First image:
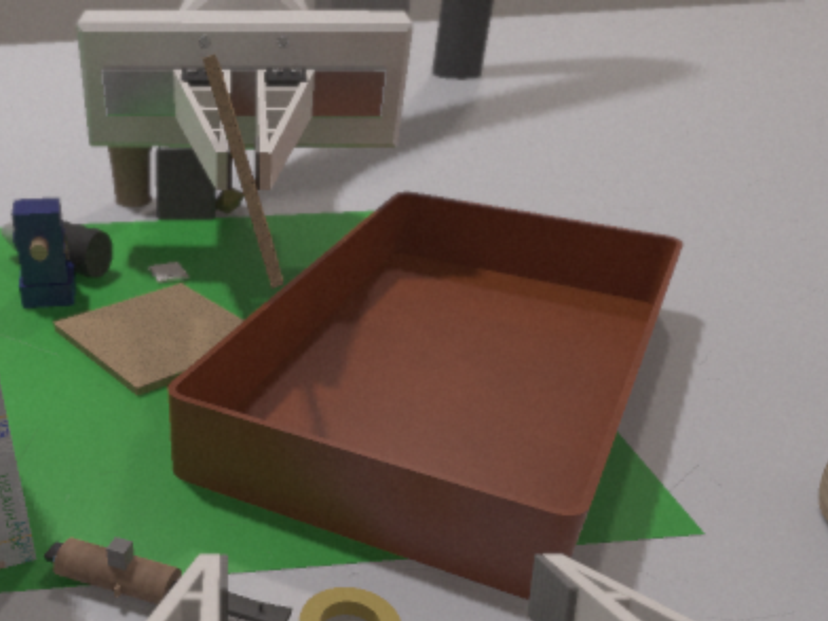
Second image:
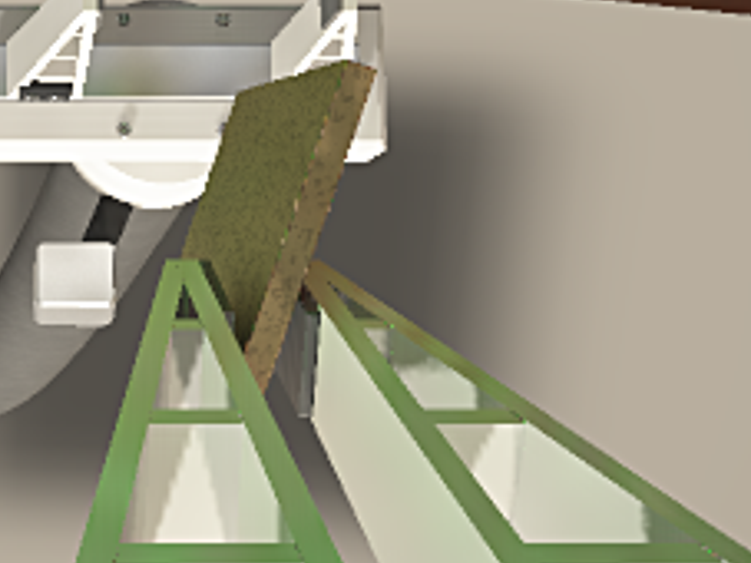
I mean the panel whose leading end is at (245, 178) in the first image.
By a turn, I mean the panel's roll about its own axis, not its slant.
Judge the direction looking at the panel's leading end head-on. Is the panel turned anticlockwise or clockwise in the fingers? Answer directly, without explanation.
anticlockwise
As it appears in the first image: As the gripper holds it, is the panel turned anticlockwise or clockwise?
anticlockwise
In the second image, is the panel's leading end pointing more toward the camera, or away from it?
away
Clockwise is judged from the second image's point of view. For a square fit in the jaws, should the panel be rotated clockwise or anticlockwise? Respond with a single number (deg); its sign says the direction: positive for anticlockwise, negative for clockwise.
19
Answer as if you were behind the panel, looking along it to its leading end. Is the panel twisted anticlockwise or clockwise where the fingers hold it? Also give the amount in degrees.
clockwise, 19 deg
